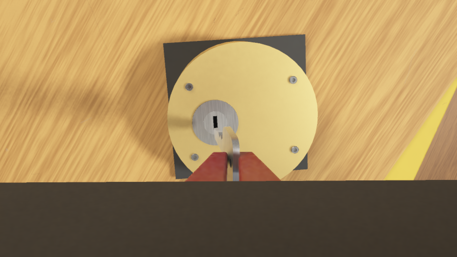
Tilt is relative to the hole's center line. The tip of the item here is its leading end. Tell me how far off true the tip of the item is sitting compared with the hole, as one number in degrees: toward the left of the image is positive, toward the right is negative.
8.0°

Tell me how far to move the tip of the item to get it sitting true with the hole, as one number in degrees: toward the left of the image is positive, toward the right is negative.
-8.0°

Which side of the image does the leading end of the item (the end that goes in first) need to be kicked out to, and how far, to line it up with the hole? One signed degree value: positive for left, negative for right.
-8.0°

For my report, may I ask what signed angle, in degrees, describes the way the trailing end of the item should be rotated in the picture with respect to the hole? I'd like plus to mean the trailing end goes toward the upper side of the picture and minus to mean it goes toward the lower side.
+4.9°

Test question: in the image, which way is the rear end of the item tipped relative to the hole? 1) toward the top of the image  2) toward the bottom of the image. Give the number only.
2

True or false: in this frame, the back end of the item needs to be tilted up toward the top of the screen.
True

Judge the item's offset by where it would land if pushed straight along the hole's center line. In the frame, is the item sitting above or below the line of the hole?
Below
